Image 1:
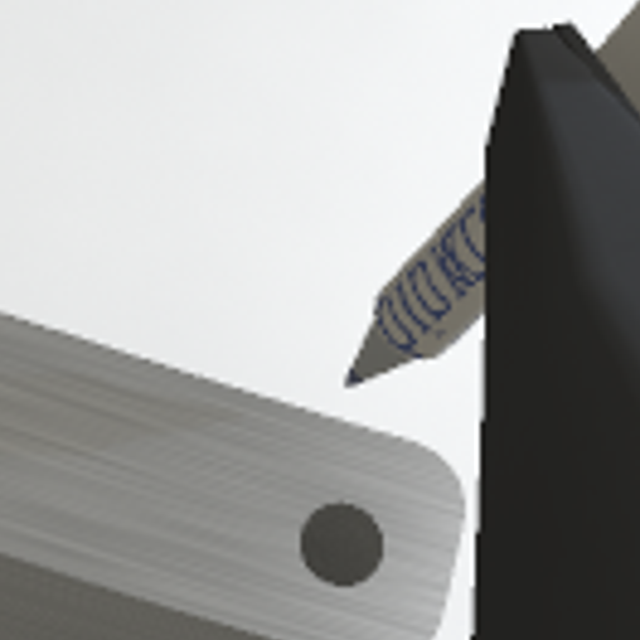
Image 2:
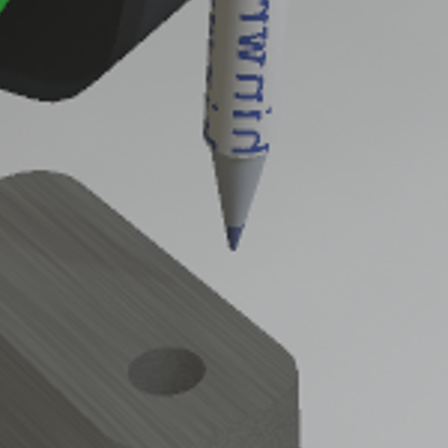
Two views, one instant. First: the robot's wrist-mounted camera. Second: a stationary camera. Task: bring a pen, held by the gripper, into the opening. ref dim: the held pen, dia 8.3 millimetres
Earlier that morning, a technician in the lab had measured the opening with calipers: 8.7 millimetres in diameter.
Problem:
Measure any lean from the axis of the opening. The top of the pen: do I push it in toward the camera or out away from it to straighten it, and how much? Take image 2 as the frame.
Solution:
Out away from the camera, 3.0 degrees
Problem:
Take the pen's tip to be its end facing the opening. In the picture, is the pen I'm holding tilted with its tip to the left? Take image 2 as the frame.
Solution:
Yes
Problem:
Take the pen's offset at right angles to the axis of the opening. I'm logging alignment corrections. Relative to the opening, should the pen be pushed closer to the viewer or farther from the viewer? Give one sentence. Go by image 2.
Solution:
It should be pushed closer to the viewer.
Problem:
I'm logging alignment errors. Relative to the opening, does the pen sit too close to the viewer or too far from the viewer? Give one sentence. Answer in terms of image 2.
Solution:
It sits too far from the viewer.
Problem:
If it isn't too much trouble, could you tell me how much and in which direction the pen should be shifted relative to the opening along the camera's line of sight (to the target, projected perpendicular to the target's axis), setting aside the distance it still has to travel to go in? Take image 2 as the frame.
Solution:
11 mm toward the camera
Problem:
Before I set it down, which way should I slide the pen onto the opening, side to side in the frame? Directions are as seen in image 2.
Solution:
Left
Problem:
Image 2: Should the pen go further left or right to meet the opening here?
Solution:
left
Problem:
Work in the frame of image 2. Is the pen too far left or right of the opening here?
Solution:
right
